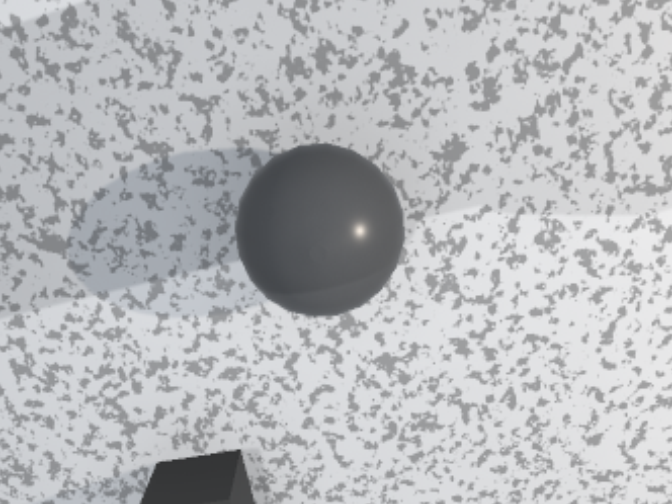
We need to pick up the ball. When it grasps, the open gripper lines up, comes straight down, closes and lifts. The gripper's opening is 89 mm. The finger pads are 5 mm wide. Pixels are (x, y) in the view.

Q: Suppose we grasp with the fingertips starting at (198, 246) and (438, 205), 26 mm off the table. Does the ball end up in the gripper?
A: Yes.
